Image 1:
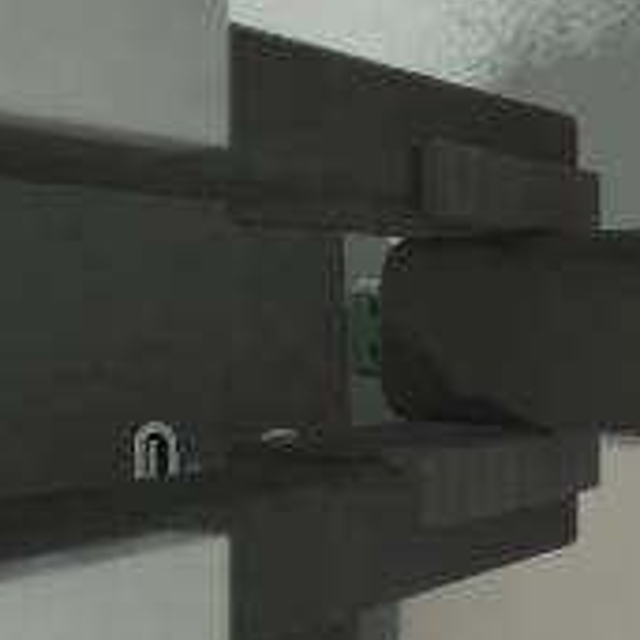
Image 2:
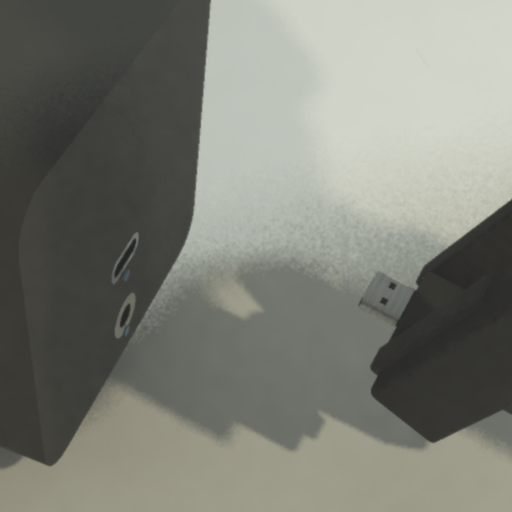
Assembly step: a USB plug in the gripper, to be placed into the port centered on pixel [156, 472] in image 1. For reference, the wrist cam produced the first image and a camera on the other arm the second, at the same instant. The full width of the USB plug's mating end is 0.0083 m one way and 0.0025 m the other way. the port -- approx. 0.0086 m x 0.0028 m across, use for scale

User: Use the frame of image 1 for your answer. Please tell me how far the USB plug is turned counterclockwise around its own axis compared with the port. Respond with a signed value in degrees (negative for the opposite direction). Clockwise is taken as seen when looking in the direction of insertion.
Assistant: +2.0
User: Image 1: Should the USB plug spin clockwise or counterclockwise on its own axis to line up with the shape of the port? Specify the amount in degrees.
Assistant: clockwise, 2.0 degrees
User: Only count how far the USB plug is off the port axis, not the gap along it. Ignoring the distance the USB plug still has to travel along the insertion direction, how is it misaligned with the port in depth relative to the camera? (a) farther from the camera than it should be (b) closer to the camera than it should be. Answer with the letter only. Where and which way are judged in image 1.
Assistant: a
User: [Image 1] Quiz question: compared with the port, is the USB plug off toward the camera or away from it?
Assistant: Away from it
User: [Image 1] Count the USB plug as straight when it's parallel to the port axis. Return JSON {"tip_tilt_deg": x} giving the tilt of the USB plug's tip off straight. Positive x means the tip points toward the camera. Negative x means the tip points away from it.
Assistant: {"tip_tilt_deg": 5.6}
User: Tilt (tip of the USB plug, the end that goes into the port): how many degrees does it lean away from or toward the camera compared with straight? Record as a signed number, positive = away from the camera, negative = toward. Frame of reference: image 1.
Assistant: -5.6°
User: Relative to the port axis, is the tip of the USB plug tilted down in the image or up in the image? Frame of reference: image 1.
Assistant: up
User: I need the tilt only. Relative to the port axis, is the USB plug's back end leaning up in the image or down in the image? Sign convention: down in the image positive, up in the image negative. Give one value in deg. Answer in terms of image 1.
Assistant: +7.0
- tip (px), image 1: (360, 328)
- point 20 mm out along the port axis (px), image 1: (253, 465)
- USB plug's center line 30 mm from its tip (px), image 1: (624, 331)
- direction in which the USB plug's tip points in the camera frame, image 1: [-0.74, 0.00, 0.67]
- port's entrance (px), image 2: (125, 257)
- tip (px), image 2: (367, 288)
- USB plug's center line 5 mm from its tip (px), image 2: (395, 302)
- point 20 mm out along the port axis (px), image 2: (239, 297)
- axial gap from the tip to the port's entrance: 38.2 mm
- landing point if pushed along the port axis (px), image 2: (152, 216)
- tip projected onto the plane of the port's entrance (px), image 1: (156, 367)
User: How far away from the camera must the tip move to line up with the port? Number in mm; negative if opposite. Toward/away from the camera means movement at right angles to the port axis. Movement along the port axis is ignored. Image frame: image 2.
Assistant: -7.5
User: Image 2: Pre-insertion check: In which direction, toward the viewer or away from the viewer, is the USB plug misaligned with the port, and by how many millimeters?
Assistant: Away from the viewer, 7.5 mm
